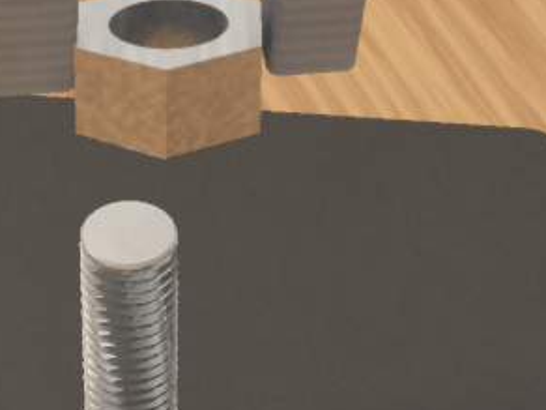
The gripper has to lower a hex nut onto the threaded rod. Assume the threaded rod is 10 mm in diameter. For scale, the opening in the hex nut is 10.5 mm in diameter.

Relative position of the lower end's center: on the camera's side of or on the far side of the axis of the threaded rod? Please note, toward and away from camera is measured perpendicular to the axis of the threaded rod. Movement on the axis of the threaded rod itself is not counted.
camera's side
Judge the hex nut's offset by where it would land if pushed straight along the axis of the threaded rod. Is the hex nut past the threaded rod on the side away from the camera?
No
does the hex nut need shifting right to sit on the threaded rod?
no
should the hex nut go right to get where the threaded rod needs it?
no
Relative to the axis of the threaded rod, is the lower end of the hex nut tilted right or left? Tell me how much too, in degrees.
0°
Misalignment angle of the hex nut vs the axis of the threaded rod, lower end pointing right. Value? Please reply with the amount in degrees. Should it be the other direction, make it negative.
0
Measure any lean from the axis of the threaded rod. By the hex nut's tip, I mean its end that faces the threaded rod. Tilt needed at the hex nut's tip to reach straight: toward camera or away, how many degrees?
Away, 14°
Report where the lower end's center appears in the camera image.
(168, 112)
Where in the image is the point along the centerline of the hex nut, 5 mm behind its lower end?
(168, 60)
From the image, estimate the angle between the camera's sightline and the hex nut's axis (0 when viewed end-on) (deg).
64°
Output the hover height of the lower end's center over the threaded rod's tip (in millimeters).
21.4 mm
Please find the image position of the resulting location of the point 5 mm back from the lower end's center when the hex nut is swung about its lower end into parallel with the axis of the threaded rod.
(169, 67)
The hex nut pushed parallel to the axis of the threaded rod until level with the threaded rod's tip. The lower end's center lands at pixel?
(167, 285)
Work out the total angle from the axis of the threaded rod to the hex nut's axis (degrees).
14°
